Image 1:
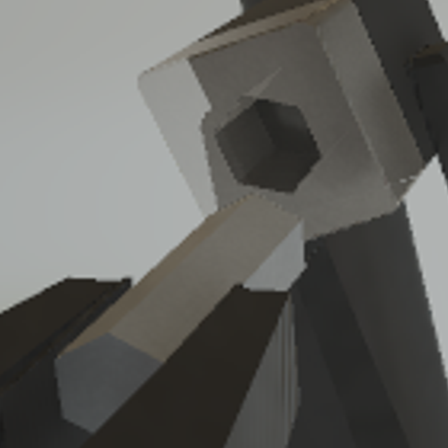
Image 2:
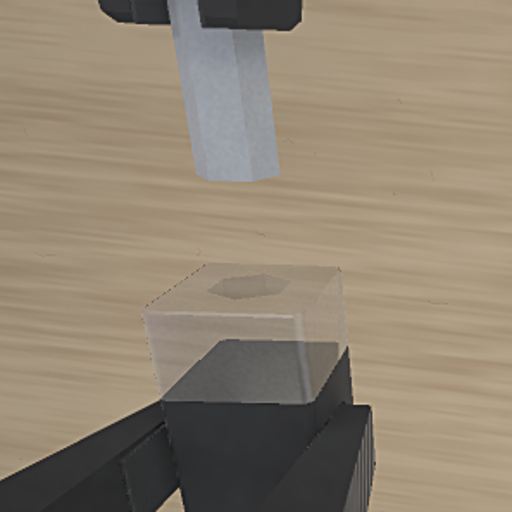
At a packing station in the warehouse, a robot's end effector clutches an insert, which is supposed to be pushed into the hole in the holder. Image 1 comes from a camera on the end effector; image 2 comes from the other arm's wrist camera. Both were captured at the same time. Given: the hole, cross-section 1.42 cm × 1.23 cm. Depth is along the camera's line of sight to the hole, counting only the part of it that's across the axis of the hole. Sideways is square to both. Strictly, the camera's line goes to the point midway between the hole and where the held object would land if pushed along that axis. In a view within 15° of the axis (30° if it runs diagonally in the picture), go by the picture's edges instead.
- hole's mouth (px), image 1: (268, 145)
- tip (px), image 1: (258, 241)
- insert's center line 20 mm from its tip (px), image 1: (190, 312)
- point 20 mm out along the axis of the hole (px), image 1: (208, 198)
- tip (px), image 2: (238, 174)
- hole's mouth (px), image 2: (250, 286)
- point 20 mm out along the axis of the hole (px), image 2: (232, 168)
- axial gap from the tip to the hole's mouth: 20.3 mm
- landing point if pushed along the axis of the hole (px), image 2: (256, 299)
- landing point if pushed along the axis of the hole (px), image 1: (312, 183)

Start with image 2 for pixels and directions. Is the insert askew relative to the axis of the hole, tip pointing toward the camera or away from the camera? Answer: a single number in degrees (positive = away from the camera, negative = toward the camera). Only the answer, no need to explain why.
0.0

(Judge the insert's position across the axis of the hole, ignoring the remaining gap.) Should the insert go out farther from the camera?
Yes

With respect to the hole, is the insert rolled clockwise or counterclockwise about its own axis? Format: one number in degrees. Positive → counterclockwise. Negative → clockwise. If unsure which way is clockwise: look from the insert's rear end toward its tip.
-21.6
